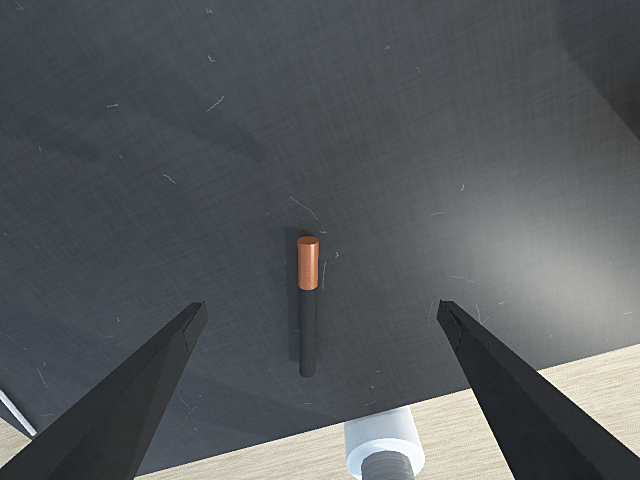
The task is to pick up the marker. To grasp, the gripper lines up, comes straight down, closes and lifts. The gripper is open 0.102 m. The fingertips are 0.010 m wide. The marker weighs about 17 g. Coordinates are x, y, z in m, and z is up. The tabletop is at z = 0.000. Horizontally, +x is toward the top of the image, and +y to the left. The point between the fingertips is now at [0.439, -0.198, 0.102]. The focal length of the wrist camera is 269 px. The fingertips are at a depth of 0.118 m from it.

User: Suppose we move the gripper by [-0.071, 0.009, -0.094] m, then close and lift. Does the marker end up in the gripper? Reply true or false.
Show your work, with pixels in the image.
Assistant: Open fingertips: [251, 306] and [369, 306]
Their height above the table: 0.008 m
Way in: clear.
The fingers overlap it by 0.008 m from their tips.
Width at the pads: 0.015 m
Once gripped, the pads press on it head-on.
Weight: about 17 g
Center of mass: [307, 313], 0.007 m horizontally from the middle of where it's gripped
The pads can hold that.
Answer: true
